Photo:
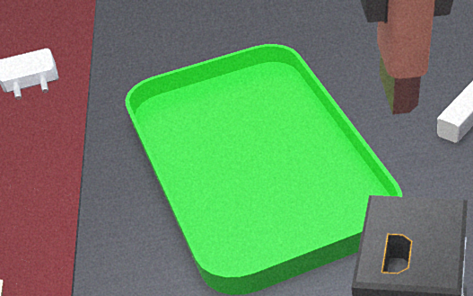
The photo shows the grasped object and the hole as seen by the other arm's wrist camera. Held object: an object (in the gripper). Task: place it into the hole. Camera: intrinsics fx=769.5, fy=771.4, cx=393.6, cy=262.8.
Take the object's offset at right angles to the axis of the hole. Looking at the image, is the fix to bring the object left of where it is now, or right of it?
The fix is to bring it left.

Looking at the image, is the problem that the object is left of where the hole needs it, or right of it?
It's right of it.

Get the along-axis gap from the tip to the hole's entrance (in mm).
88

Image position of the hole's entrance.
[397, 253]

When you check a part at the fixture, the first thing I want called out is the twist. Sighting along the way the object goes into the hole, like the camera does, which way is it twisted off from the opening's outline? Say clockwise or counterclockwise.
counterclockwise

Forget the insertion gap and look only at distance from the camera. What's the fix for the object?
Move it away from the camera.

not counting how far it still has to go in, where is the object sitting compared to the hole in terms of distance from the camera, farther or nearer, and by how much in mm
nearer, 2 mm

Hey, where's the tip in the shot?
[399, 93]

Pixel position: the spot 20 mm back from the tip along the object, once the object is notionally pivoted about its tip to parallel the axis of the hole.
[398, 44]

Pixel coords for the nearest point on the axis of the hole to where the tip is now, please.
[391, 89]

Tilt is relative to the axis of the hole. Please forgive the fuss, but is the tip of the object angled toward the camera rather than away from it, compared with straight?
No

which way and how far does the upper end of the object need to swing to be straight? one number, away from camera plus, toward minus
+4°

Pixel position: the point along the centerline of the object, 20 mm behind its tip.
[402, 46]

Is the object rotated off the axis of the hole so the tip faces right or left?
Left

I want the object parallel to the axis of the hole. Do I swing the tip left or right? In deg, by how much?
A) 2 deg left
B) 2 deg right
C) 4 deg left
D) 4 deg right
D

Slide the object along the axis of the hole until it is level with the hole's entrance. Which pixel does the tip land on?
[404, 257]
